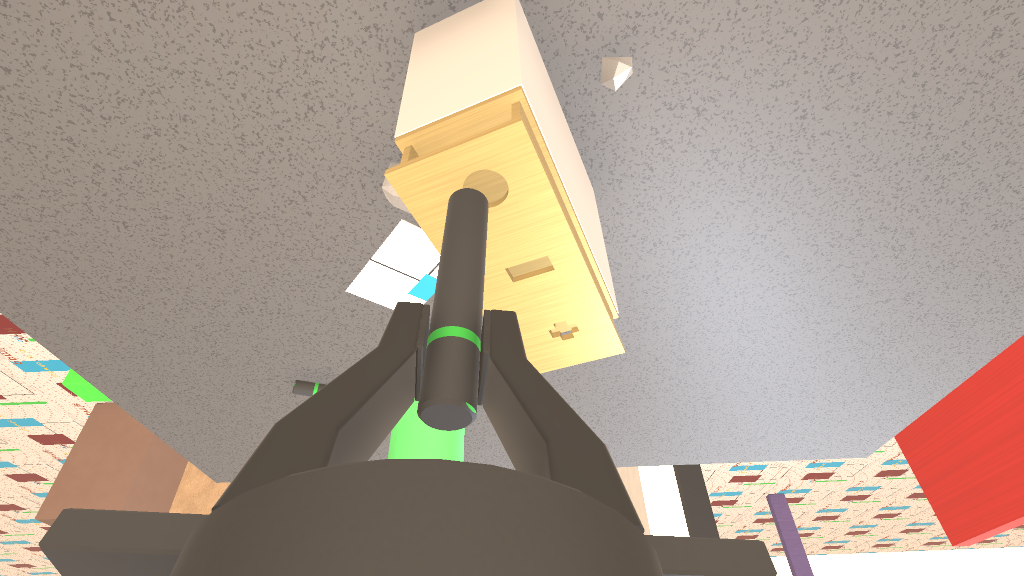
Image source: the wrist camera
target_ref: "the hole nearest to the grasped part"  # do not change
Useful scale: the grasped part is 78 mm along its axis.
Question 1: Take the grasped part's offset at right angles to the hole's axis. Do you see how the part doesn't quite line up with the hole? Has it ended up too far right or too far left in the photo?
It's ended up too far left.
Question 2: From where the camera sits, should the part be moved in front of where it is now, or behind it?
behind
